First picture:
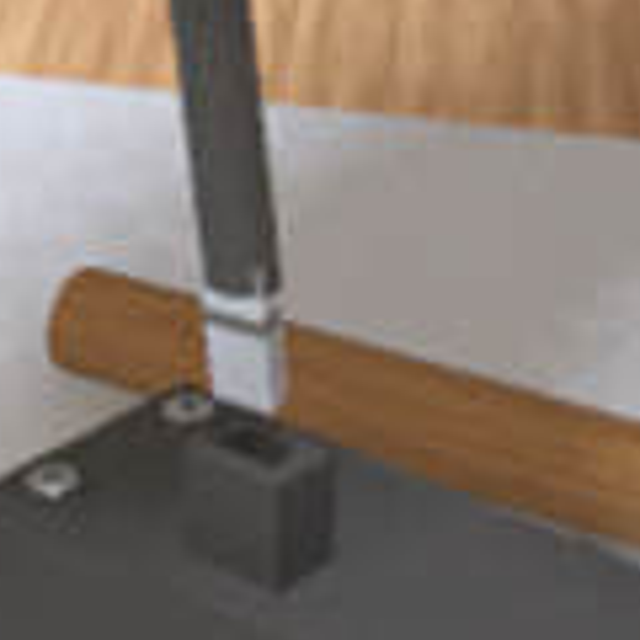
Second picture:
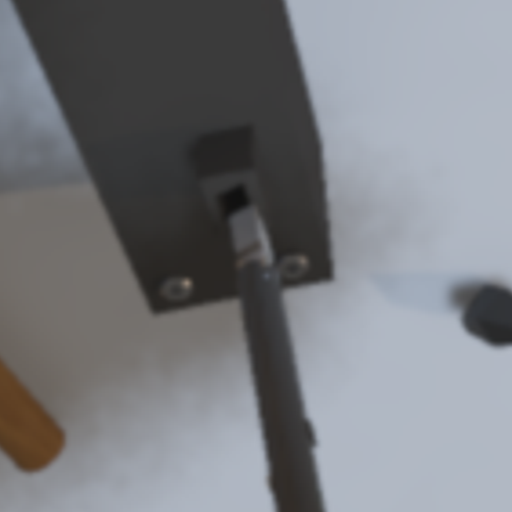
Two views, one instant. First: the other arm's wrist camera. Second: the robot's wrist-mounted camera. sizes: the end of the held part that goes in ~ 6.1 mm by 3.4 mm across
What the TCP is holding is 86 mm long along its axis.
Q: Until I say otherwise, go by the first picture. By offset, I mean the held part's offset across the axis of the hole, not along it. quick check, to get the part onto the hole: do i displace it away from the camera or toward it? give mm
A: away from the camera, 2 mm
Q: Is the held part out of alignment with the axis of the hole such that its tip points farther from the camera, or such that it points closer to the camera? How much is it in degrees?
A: Farther, 2°
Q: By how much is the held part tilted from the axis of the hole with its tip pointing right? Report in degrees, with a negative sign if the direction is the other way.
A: 6
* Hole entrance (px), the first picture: (259, 446)
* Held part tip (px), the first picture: (256, 396)
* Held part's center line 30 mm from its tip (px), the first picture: (216, 61)
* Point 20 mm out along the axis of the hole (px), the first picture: (260, 228)
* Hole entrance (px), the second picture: (234, 205)
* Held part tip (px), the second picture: (247, 223)
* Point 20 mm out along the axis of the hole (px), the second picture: (235, 309)
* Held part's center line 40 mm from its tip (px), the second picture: (293, 476)
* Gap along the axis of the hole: 6 mm
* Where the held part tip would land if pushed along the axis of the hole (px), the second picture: (247, 195)
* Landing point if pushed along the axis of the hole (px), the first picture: (256, 459)
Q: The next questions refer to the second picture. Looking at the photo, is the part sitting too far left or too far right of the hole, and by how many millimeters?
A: Too far right, 2 mm
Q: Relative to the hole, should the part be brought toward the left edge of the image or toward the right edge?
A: It should be brought toward the left edge.
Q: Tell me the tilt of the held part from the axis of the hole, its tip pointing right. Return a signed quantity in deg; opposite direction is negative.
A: -6
